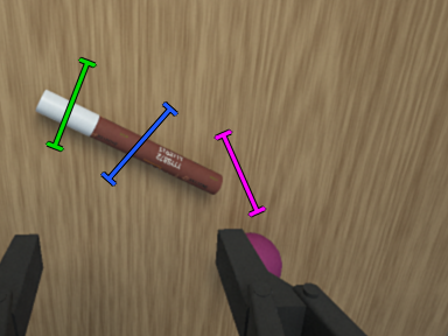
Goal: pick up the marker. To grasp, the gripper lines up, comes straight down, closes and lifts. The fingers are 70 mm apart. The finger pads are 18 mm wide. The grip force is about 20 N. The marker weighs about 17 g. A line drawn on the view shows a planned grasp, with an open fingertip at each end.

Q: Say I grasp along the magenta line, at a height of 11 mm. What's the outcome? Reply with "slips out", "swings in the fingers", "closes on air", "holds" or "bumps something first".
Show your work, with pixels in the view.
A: Open fingertips: (223, 134) and (257, 211)
Way in: clear.
Between the pads: nothing. They close 4 mm to the side of it.
Answer: closes on air
